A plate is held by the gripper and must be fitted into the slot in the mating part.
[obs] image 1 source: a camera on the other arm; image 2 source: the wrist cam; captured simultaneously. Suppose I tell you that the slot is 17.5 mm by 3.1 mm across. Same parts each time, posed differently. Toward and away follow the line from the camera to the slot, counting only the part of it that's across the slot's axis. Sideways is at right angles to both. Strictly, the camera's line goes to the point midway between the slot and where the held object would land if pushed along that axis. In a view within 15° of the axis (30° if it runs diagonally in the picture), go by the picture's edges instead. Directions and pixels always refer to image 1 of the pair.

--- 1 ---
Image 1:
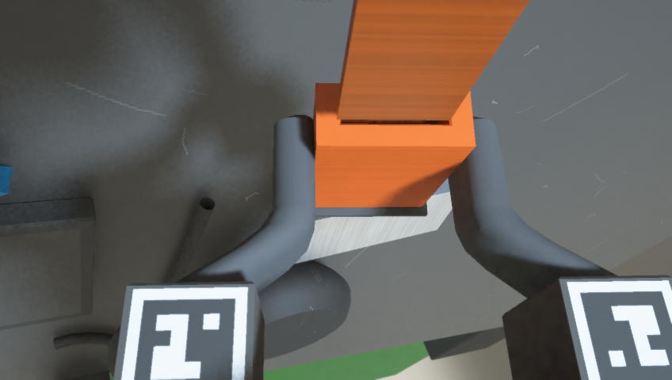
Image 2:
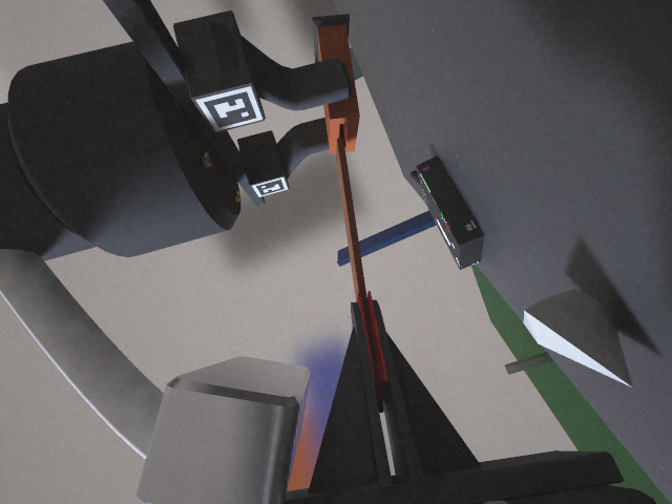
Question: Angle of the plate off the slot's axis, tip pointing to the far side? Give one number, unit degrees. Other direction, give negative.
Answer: -0.3

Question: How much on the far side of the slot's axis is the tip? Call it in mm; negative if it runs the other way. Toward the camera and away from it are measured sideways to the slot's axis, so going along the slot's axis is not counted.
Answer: -2.8

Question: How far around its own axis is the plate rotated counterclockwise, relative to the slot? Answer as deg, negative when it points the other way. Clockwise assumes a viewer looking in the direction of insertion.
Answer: 0.0
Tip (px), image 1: x=393, y=113

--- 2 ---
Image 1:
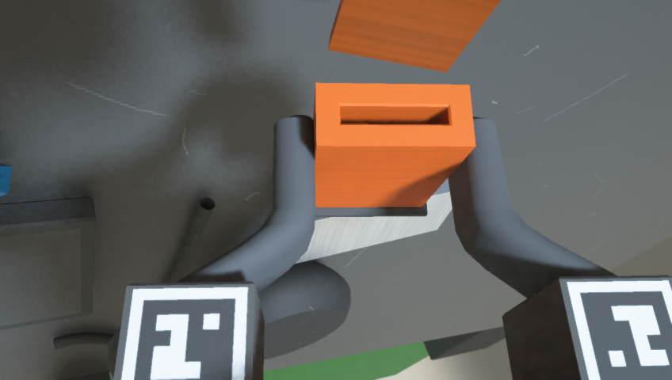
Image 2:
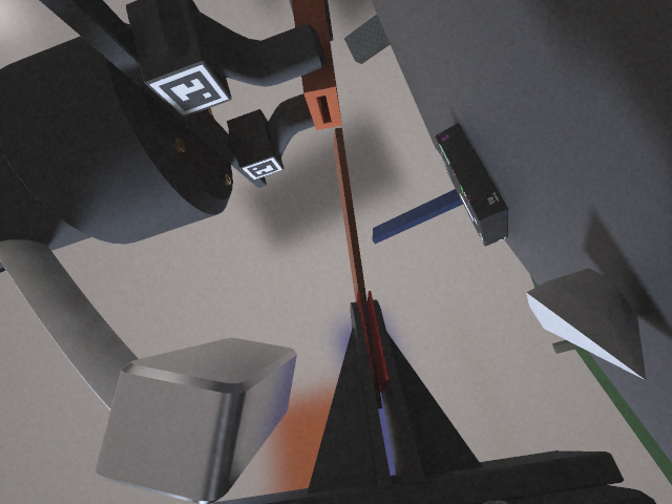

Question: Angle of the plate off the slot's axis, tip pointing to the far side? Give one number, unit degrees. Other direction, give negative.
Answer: -2.2

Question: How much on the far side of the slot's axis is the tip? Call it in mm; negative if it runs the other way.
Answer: 2.0

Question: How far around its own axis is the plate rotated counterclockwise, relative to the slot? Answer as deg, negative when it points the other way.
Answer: -7.5
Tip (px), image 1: x=388, y=54

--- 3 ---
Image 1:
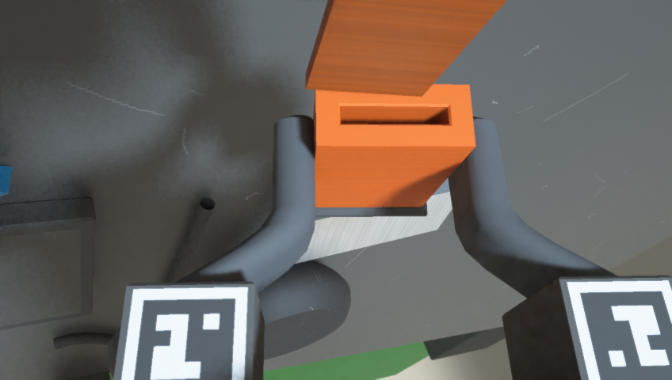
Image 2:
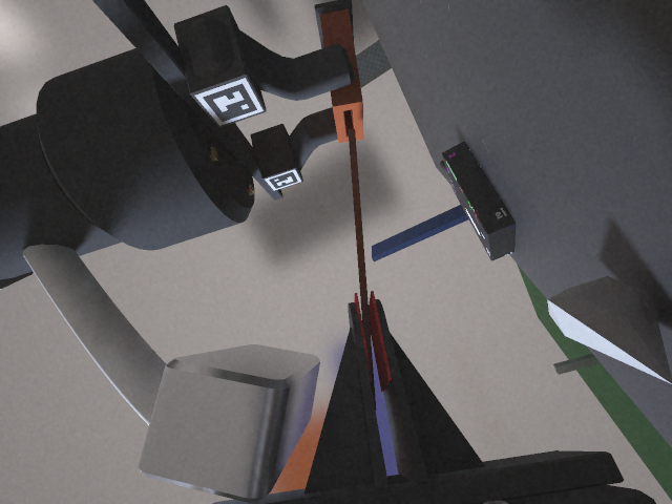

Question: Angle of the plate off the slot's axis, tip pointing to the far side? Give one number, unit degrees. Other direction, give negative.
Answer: 1.4

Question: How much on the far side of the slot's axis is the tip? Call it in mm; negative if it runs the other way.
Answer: -2.1

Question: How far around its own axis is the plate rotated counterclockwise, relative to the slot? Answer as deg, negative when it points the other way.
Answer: -0.3
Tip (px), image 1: x=364, y=85

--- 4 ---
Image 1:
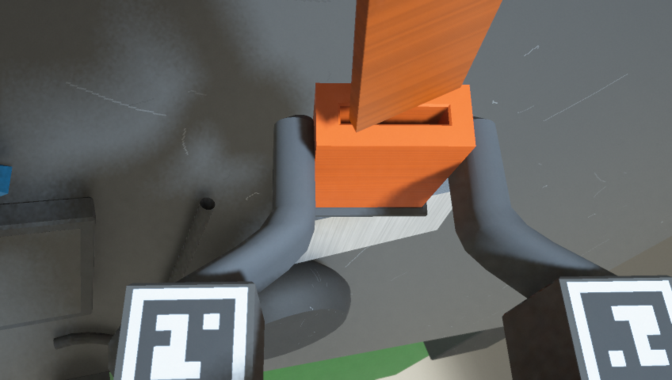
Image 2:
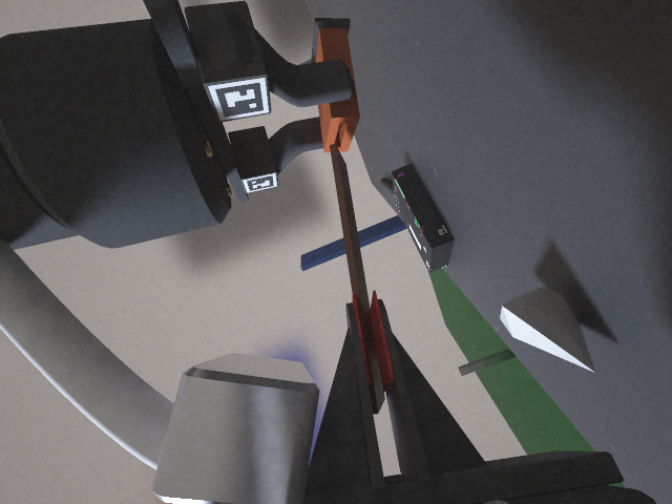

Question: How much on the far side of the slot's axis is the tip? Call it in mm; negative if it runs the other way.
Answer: -1.8

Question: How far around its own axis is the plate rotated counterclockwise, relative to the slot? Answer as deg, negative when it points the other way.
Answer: 23.6
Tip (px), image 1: x=405, y=103

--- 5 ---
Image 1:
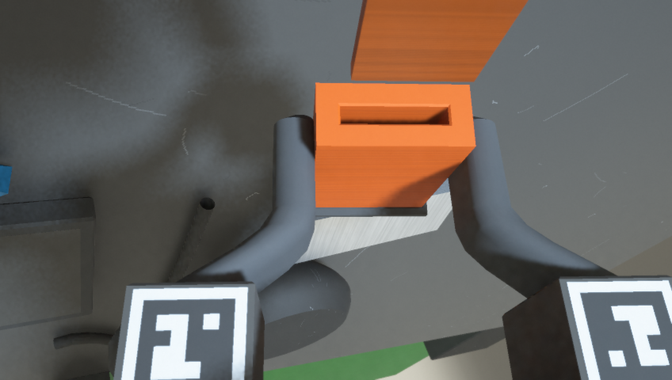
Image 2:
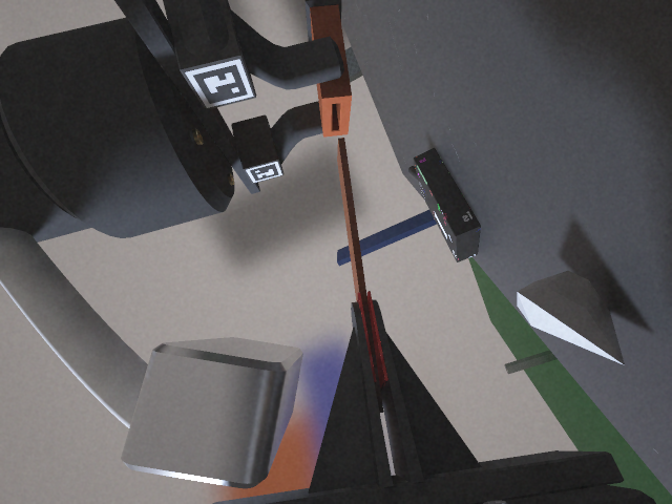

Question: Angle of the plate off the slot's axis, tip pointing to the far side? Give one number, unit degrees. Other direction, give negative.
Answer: 0.0

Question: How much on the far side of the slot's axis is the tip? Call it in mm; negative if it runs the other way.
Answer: 0.0

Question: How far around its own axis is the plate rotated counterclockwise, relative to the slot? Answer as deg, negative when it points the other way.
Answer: 0.0
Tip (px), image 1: x=412, y=74
